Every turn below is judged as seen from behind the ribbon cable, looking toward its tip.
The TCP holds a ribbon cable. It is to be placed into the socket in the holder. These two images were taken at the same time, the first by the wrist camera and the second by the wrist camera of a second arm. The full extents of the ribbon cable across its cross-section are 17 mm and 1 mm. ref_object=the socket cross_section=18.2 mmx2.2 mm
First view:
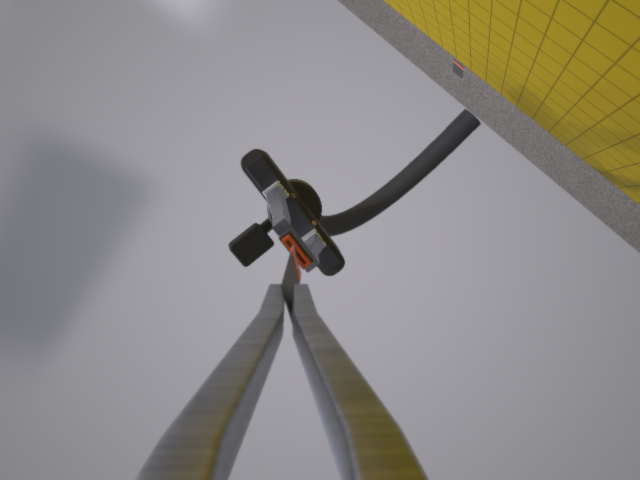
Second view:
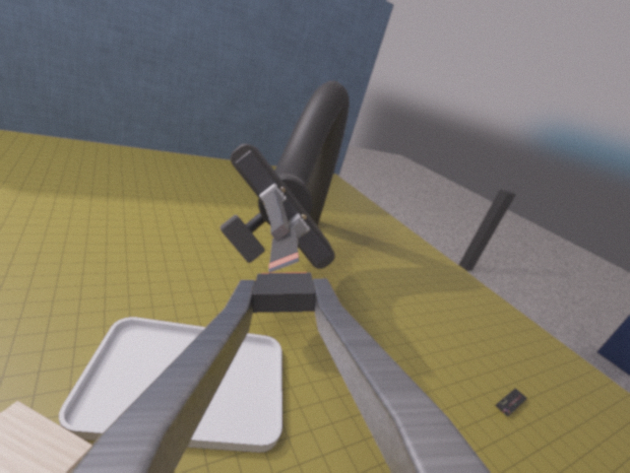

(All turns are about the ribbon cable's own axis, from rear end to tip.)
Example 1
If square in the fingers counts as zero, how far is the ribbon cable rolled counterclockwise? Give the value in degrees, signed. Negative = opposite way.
15

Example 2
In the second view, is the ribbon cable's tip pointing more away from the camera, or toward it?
toward
